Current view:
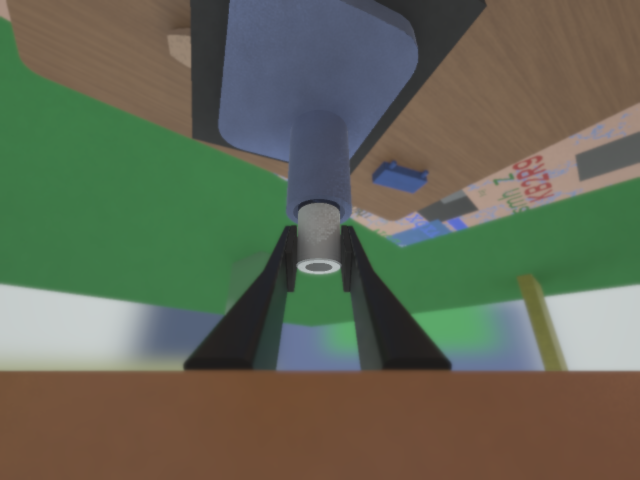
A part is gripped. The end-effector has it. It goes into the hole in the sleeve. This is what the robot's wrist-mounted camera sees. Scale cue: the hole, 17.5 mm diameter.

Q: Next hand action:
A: It's lined up and straight, so guide it straight in.
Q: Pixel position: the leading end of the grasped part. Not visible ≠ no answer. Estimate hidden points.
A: (319, 214)
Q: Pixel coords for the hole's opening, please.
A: (319, 213)
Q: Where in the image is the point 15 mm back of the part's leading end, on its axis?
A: (318, 247)
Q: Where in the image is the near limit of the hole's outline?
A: (319, 201)
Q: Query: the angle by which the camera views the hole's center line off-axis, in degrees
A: 60
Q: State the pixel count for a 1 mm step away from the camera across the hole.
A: 1.2
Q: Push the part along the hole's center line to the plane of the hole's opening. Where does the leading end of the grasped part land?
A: (319, 213)
